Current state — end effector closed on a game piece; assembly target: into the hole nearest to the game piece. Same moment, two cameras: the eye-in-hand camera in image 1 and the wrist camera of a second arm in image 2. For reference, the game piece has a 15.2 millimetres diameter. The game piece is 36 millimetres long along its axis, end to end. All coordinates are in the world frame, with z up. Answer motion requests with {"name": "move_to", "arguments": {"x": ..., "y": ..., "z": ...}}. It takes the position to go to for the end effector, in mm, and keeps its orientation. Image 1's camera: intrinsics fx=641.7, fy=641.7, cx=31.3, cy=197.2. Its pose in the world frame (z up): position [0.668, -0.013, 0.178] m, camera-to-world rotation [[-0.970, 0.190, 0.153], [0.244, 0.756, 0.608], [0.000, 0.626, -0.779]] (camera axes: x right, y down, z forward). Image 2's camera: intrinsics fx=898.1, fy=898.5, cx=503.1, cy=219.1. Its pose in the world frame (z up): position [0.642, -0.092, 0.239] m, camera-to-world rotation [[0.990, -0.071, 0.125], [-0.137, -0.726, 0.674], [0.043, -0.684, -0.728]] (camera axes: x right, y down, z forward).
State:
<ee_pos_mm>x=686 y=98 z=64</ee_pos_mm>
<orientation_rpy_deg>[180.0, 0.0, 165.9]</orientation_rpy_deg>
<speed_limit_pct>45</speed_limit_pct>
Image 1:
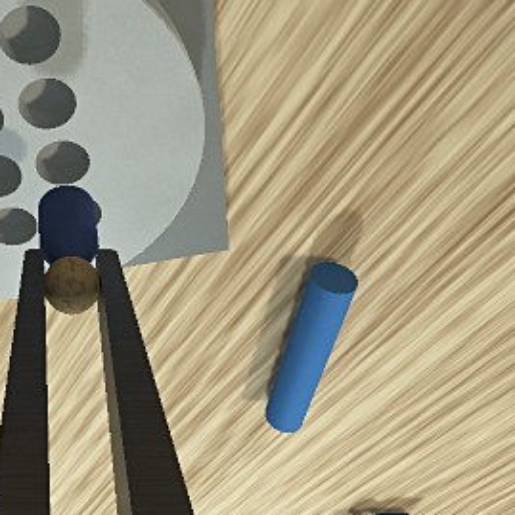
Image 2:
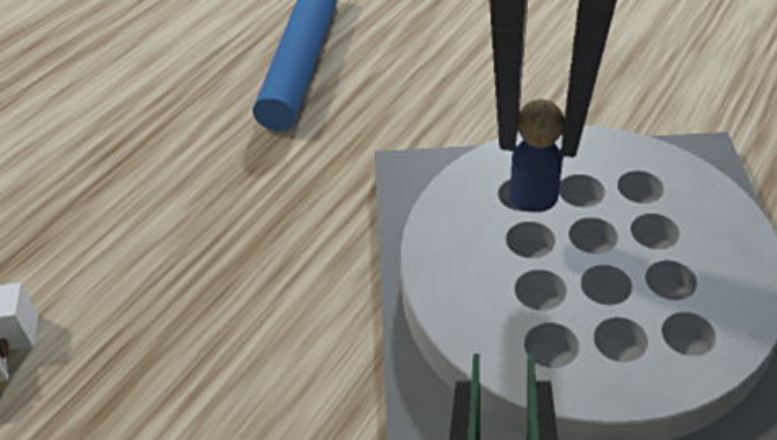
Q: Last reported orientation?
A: [180.0, 0.0, 165.9]
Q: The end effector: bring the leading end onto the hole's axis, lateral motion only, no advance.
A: {"name": "move_to", "arguments": {"x": 686, "y": 98, "z": 64}}
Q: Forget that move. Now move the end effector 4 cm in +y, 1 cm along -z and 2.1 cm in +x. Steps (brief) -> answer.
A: Now at x=686 y=98 z=64
Move by x=21 y=40 z=-10
x: 686 + 21 = 707
y: 98 + 40 = 138
z: 64 - 10 = 54
Answer: {"name": "move_to", "arguments": {"x": 707, "y": 138, "z": 54}}
